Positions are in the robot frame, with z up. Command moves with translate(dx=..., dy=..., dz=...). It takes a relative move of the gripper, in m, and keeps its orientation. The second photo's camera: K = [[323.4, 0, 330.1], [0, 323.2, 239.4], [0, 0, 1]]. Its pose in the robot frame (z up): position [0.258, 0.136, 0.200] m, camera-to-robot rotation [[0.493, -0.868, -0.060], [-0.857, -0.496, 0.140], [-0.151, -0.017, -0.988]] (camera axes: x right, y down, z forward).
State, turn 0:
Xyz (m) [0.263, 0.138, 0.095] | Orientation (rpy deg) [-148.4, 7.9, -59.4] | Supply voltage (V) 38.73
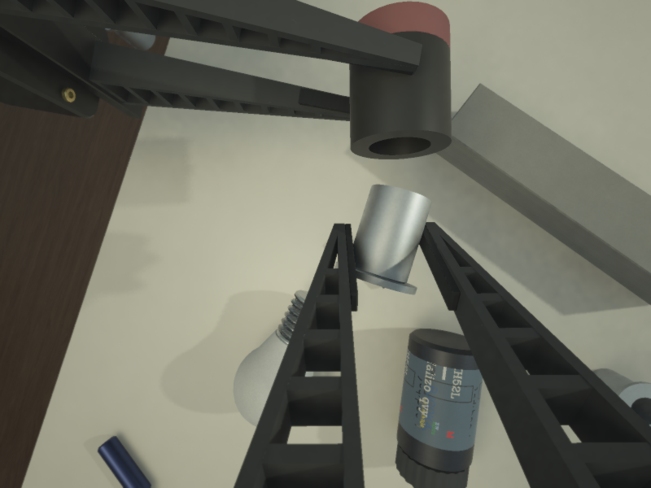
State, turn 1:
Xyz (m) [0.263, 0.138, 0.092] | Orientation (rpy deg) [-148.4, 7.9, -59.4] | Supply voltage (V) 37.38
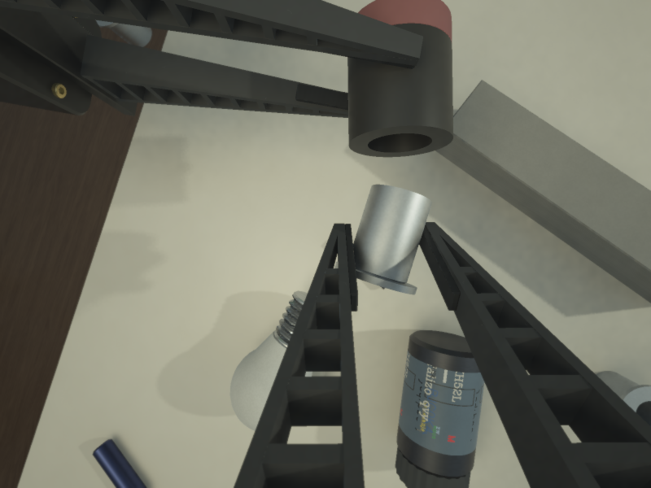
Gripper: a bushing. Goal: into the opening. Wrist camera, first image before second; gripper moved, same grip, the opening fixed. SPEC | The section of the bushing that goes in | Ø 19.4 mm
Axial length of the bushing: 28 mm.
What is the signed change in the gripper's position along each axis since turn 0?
[0.000, 0.000, -0.003]

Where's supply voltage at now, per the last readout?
37.38 V
